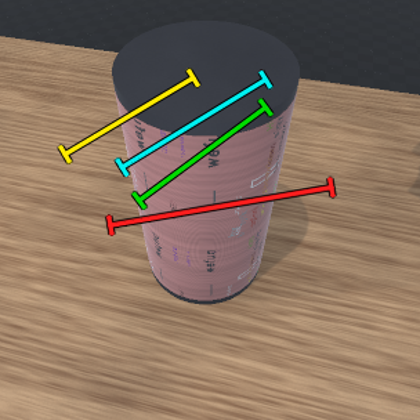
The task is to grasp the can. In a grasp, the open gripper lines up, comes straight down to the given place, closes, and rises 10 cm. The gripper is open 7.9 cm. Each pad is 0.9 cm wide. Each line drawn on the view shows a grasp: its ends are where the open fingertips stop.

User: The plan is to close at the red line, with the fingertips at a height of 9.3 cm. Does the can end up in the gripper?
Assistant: No
